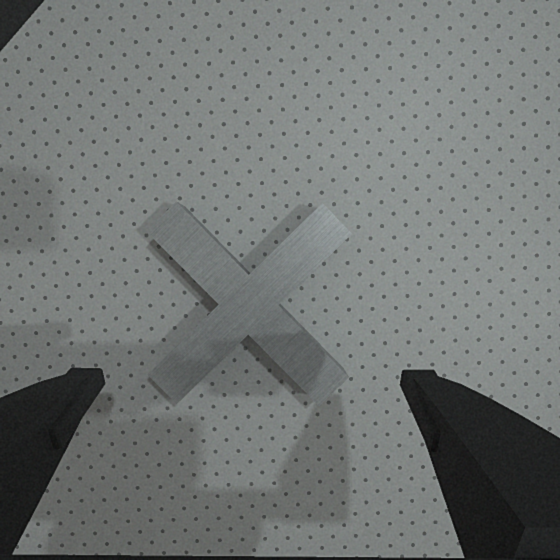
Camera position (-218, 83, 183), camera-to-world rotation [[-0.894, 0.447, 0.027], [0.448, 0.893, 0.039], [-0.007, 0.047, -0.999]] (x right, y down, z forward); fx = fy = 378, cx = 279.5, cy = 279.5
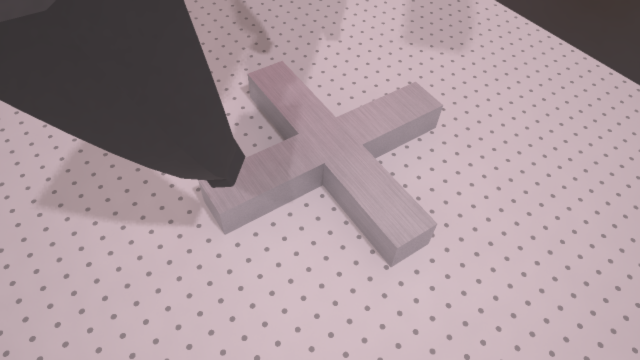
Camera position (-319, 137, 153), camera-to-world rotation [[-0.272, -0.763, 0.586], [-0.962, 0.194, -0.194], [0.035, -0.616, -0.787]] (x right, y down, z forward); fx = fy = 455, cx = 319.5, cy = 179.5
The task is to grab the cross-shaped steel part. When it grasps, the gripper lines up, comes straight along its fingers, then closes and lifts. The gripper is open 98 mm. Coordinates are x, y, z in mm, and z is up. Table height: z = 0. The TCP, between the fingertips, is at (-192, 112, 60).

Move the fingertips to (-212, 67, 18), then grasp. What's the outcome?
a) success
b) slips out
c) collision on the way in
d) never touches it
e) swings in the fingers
d

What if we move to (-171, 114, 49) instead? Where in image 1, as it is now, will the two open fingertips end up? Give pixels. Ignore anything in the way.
(70, 397) and (340, 399)

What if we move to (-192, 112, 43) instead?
(126, 363) and (386, 364)

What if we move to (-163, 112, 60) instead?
(27, 414) and (320, 416)

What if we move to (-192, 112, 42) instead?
(126, 362) and (385, 363)

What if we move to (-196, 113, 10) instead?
(162, 342) and (374, 343)

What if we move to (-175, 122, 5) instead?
(137, 375) and (341, 376)
